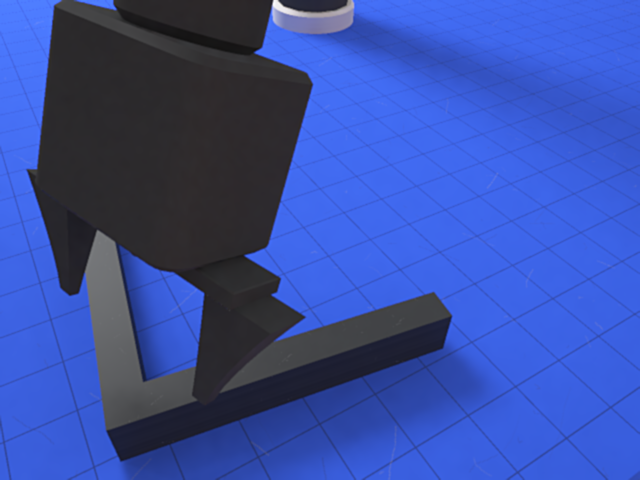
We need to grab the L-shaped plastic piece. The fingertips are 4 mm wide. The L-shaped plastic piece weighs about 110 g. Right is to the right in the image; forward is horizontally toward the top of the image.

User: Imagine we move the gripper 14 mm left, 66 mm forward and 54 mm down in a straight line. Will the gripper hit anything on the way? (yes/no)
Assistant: yes
